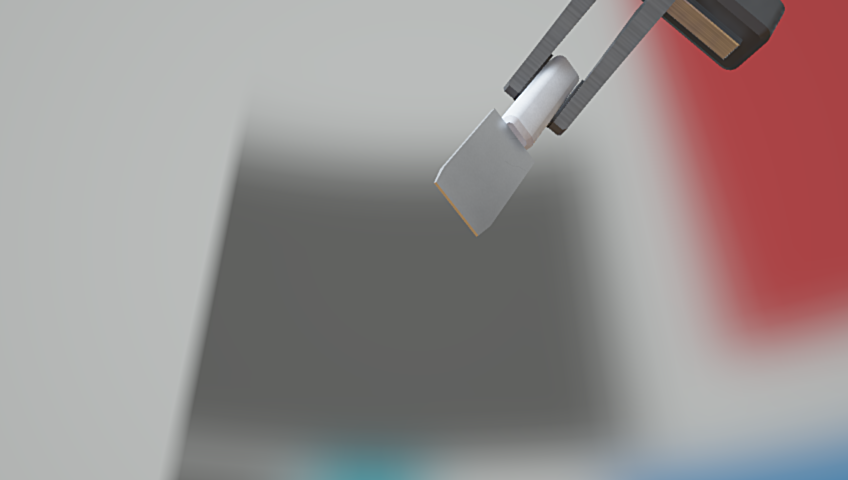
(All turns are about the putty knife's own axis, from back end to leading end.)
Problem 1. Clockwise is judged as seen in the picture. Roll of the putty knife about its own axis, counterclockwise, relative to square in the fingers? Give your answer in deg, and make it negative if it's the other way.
-15
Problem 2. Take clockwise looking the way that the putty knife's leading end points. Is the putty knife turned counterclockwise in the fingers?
yes
